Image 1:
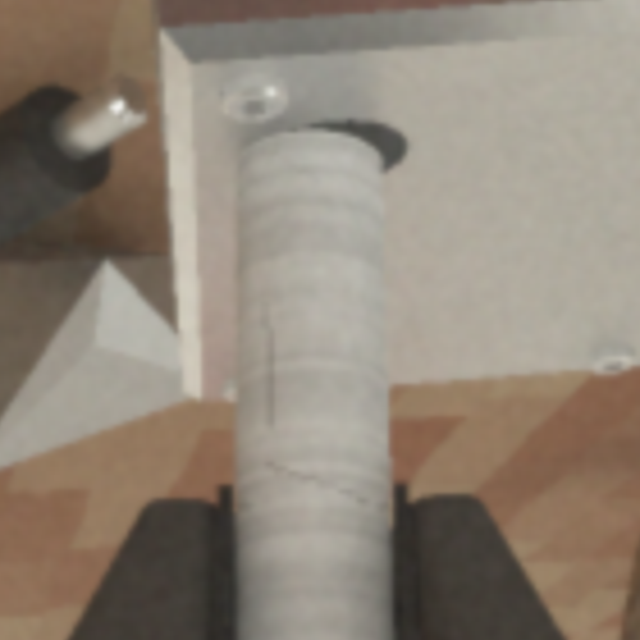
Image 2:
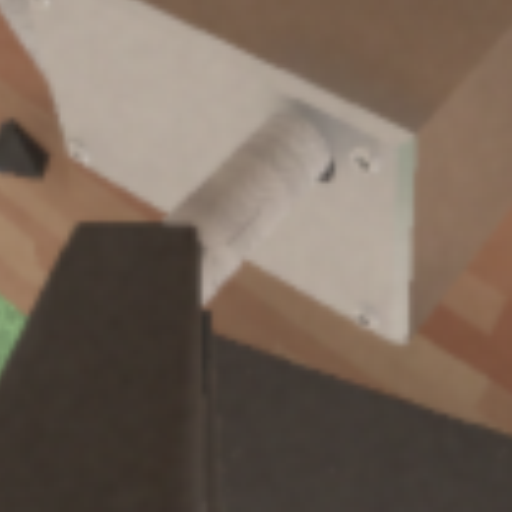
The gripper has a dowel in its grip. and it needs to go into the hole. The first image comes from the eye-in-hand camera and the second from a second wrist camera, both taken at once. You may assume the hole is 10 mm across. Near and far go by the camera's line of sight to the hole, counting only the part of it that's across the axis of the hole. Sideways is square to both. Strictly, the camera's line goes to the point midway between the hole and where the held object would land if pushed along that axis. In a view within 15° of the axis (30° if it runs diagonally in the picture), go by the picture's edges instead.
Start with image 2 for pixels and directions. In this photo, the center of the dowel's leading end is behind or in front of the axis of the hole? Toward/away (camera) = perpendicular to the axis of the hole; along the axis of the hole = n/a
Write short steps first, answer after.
Image 2: tip at (295, 144), hole at (301, 152)
Image 1: tip at (309, 167), hole at (334, 154)
Let g be the gap along the axis, d the offset away from image 2's camera, and s the offset to the right in image 2
s ≈ -1.1 mm
In image 2 it looks -0.2 mm out along the axis: 0.85 g + 0.52 d = -0.2
In image 1 it looks -1.8 mm across the axis (right is positive): 0.81 d + 0.58 s = -1.8
Solving: g = 0.6 mm, d = -1.4 mm
Answer: in front

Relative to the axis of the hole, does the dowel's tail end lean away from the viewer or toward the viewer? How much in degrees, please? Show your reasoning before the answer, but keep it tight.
If it were straight, the dowel would be seen about 59° from end-on
It's seen about 53° from end-on
Its tail end leans 59 - 53 = 6° toward the viewer, so its tip points away from the viewer
Answer: toward, 6 degrees

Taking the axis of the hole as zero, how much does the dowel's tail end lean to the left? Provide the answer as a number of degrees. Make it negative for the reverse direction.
0

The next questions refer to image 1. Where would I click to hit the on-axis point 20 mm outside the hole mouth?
(366, 438)

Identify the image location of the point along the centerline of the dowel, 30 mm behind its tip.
(314, 599)

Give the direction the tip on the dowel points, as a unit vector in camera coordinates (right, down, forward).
[-0.01, -0.94, 0.35]

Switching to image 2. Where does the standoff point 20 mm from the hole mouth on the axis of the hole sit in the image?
(200, 258)

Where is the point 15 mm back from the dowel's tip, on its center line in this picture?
(224, 218)

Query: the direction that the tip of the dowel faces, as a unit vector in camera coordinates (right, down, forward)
[0.52, -0.56, 0.65]

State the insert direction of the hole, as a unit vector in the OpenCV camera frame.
[0.56, -0.60, 0.56]

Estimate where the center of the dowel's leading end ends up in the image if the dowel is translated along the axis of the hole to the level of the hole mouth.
(298, 141)

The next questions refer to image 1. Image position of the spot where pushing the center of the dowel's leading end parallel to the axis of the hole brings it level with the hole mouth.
(308, 158)
